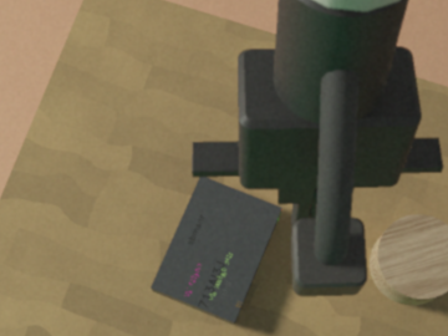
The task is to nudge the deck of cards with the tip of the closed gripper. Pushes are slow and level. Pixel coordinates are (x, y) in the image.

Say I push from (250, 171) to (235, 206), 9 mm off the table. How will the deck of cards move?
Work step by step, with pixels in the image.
In the image, it goes mostly down.
The center of mass is at (217, 249).
The push's line passes through the center of mass.
Pushing down, through the center of mass, slides it with almost no turn.
Answer: It slides along with almost no turn.
